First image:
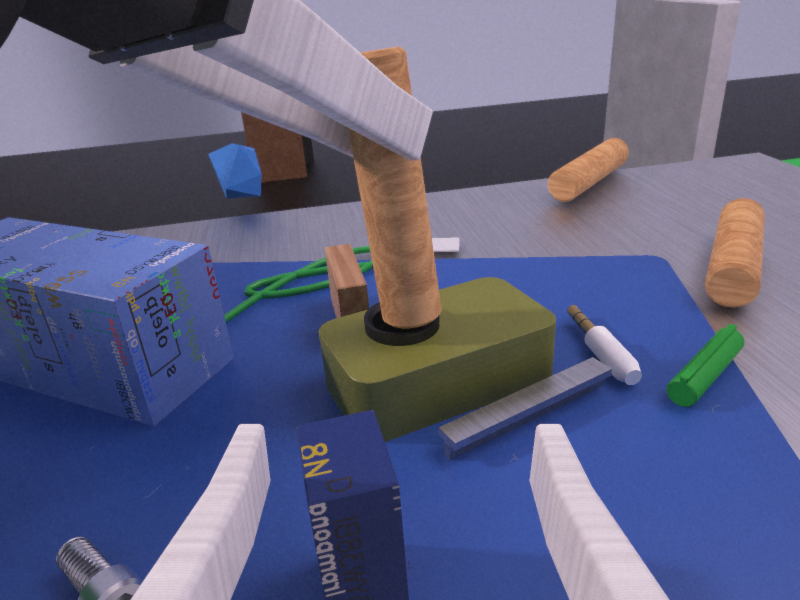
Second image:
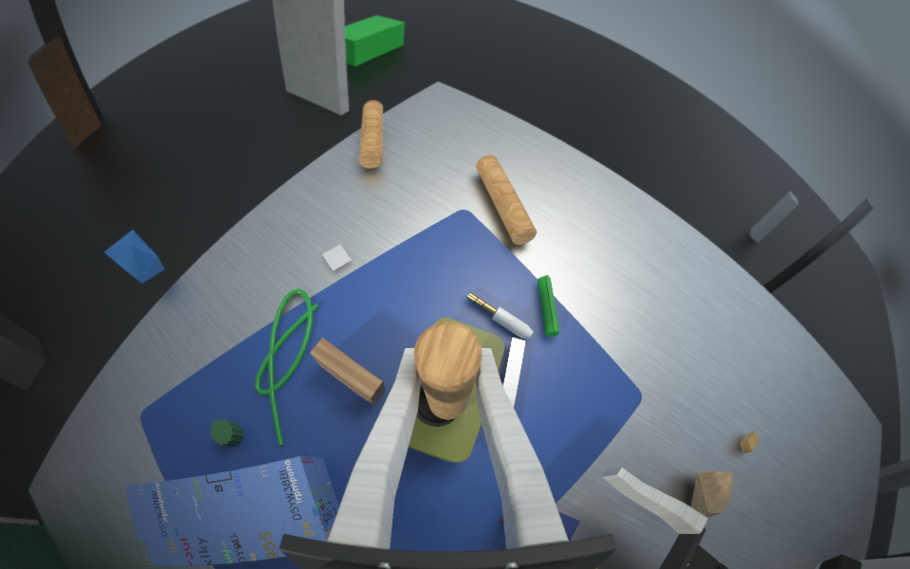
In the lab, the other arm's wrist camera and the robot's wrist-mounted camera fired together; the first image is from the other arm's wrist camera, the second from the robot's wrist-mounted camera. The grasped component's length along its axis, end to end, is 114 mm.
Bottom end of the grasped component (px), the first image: (412, 316)
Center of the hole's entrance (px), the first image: (401, 315)
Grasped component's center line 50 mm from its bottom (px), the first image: (395, 210)
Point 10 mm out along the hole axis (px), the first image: (400, 296)
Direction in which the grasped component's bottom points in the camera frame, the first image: [0.15, 0.91, 0.39]
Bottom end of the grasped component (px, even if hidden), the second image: (448, 400)
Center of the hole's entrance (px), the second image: (437, 401)
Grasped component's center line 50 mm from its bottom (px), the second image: (448, 385)
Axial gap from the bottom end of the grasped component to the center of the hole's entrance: 1.6 mm
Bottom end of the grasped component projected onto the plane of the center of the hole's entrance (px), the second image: (447, 401)
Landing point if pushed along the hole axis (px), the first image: (412, 319)

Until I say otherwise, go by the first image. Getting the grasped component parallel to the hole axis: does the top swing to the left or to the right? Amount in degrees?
Right, 5°

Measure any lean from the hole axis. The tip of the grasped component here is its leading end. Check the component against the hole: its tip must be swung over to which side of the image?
Left

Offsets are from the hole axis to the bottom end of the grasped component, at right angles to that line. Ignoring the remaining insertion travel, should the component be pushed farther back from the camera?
Yes.

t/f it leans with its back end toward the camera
false

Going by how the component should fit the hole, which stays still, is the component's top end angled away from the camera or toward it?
The top end is angled 5 degrees away from the camera.

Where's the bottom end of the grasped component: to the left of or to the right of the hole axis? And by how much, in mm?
Right, 5.0 mm

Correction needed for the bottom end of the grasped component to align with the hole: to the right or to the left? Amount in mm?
Left, 5.0 mm

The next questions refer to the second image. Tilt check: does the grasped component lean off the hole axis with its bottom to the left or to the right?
Right

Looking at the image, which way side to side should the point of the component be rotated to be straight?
Left
